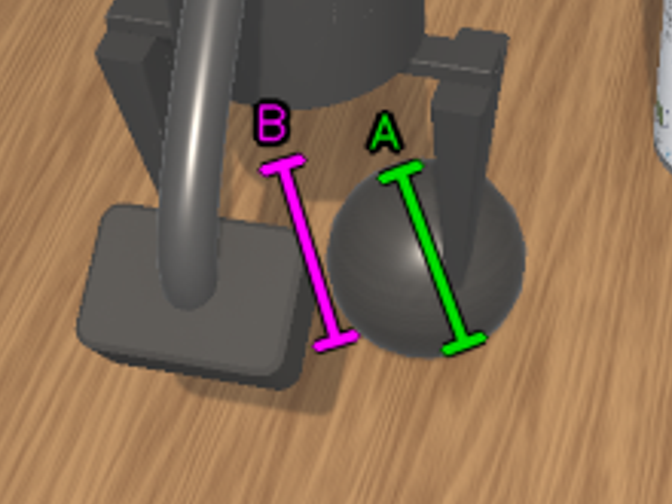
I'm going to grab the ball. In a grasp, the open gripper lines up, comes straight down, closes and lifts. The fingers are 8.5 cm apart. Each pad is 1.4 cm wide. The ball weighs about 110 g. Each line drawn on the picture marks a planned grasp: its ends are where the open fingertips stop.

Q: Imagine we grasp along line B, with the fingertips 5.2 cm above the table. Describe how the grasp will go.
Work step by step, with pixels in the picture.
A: Open fingertips: (282, 165) and (335, 340)
Way in: clear.
Between the pads: nothing. They close 0.4 cm to the side of it.
Answer: The fingers miss it, and close on air.
